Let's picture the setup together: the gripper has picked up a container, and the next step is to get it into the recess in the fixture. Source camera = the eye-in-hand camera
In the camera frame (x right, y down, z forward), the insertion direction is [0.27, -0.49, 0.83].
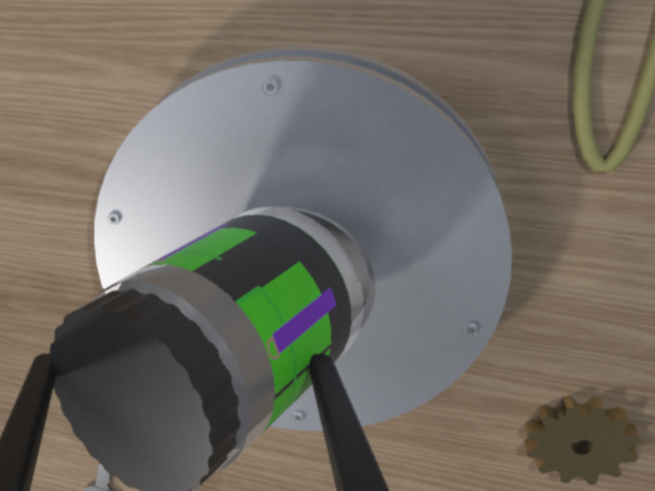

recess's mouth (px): [286, 286]
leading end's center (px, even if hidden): [285, 287]
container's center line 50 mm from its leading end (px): [197, 352]
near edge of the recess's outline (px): [307, 215]
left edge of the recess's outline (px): [209, 263]
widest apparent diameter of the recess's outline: 163 px
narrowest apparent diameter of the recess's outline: 139 px
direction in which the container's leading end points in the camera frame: [0.61, -0.37, 0.70]
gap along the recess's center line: 19 mm
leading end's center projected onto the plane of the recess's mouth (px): [293, 262]
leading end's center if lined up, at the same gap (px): [277, 312]
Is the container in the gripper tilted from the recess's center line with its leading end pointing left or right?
right
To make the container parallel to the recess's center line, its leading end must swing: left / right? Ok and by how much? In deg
left, 22°
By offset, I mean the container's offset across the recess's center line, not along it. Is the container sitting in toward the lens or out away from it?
in
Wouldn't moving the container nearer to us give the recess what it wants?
No
